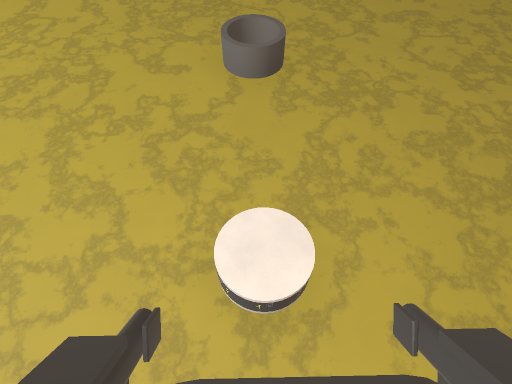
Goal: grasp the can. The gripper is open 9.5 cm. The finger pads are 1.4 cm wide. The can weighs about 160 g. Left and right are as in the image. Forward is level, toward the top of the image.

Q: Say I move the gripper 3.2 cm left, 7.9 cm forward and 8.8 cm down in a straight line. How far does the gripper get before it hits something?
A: All the way
